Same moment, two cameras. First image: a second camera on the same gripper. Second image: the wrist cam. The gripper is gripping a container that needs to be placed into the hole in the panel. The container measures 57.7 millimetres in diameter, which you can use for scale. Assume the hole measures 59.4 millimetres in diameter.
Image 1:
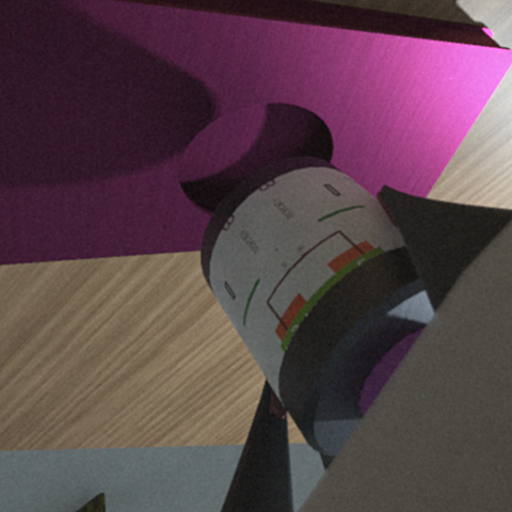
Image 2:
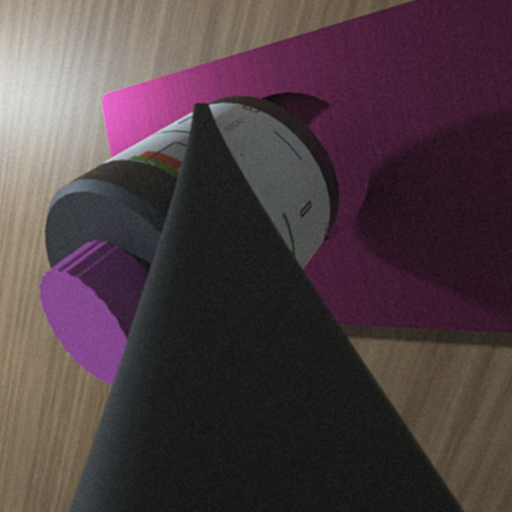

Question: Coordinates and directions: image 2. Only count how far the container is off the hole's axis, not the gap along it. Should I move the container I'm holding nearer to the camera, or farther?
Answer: I should move it farther.
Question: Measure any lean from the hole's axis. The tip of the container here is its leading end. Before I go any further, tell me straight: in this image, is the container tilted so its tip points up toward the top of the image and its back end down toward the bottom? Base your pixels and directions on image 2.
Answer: Yes
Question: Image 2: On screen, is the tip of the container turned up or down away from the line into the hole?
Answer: up
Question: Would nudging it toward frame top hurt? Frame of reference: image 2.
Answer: Yes
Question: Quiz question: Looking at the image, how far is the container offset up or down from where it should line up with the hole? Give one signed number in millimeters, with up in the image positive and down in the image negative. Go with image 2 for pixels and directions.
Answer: +0.9 mm
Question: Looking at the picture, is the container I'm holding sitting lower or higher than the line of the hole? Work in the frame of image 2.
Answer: higher
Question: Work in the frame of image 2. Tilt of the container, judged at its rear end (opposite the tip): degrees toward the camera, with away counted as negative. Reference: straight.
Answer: -11°
